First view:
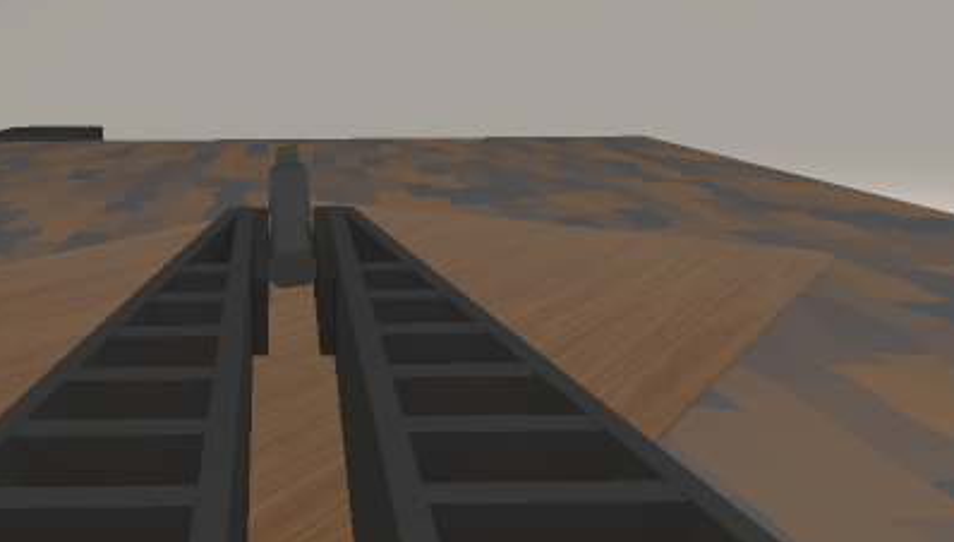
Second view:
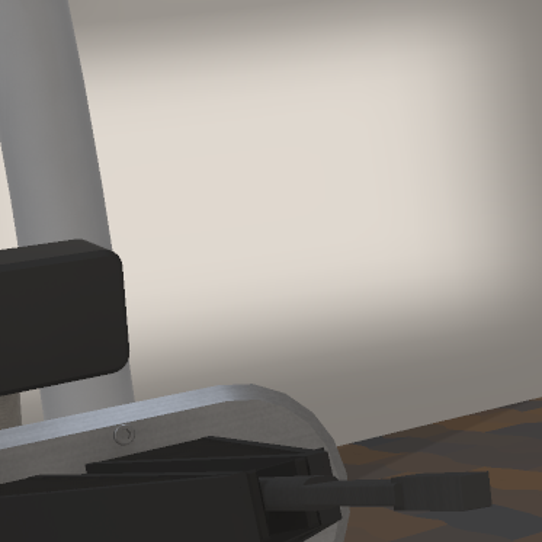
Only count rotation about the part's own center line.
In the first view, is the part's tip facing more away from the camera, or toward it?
Away

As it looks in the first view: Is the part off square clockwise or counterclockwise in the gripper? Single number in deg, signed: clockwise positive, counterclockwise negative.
-5.8

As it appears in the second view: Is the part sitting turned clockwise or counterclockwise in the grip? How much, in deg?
Clockwise, 5.8°
